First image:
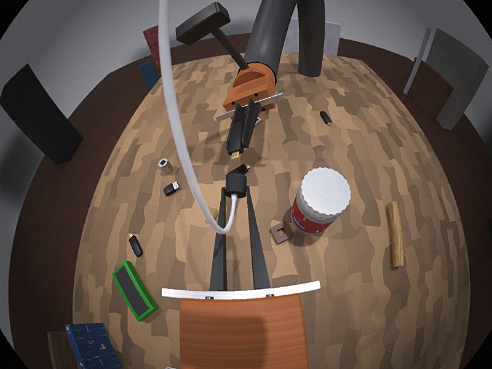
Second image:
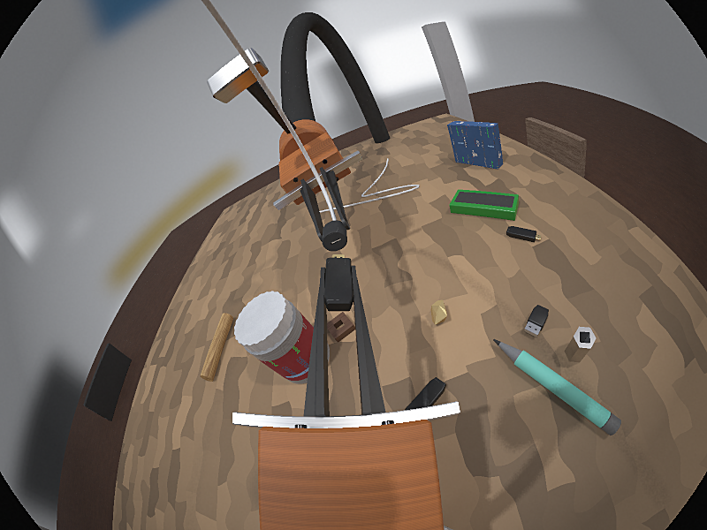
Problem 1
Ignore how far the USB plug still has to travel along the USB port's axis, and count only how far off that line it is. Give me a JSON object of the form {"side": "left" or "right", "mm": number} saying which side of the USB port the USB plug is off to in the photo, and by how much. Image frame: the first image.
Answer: {"side": "left", "mm": 2.0}
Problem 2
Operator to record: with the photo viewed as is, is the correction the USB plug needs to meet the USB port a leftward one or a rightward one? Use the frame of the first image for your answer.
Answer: Rightward
